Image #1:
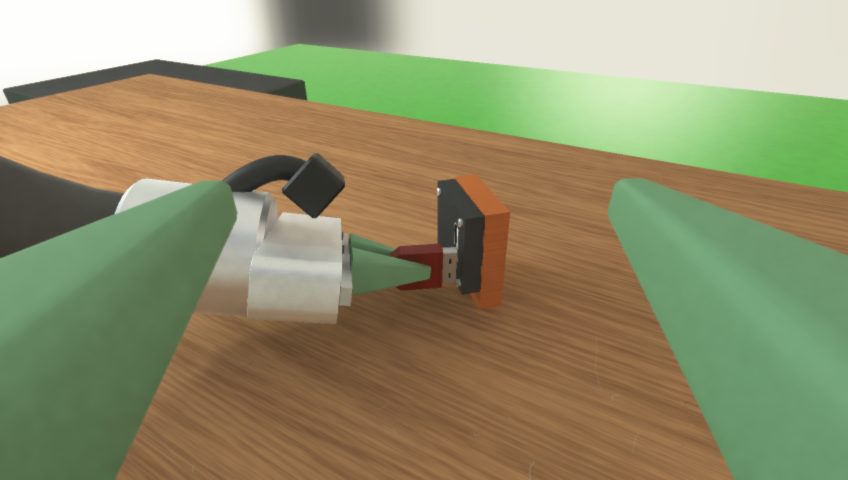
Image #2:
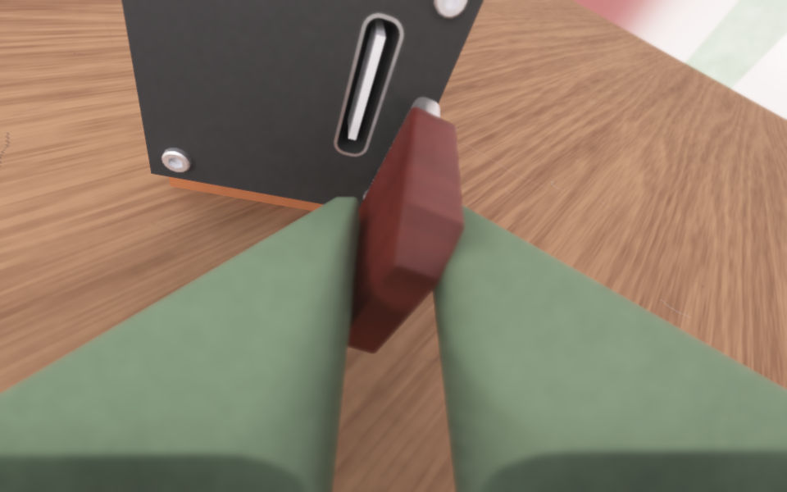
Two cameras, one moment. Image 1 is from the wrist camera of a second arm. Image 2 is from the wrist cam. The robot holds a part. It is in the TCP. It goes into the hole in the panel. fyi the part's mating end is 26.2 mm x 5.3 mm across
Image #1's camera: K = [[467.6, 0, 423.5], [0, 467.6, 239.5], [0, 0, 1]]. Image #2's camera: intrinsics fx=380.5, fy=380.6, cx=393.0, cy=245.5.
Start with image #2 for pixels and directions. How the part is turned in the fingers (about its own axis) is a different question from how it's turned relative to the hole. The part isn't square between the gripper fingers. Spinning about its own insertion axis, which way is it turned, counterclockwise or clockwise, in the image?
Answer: clockwise

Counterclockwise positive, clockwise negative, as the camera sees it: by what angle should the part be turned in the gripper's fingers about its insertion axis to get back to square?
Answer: 25°

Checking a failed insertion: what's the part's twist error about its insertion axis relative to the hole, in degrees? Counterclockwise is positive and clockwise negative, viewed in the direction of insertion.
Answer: -6°

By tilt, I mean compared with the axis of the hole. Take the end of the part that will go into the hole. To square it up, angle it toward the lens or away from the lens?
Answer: Toward the lens

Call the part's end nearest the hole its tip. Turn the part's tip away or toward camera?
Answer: toward

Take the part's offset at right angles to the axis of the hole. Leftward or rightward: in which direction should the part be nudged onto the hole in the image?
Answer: Leftward

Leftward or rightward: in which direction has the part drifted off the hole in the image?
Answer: Rightward

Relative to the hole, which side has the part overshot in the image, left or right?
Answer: Right

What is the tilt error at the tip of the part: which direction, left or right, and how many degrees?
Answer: Right, 8°

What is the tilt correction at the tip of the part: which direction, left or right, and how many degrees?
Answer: Left, 8°

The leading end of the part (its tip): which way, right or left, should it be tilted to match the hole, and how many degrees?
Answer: Left, 8°

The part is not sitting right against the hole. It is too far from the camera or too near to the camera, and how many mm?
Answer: Too far from the camera, by 12.1 mm.

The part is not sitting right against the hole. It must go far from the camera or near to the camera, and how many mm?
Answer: Near to the camera, by 12.1 mm.

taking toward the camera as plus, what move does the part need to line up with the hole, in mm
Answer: +12.1 mm
